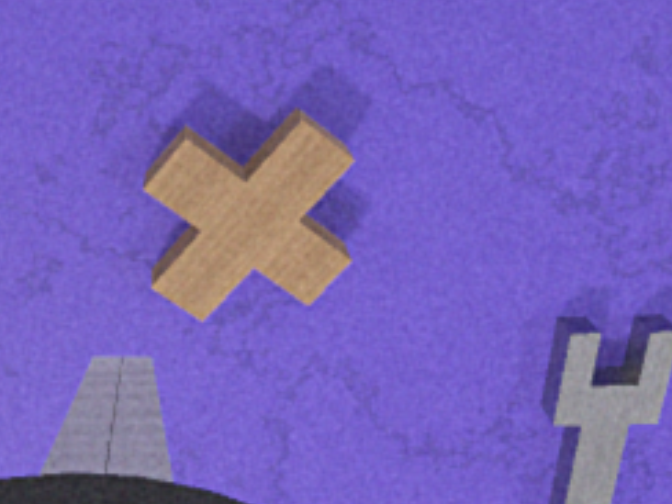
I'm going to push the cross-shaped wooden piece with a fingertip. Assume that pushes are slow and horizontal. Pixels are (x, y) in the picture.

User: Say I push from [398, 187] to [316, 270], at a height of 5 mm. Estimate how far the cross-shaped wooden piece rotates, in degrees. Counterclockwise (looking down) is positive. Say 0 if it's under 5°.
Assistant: -24
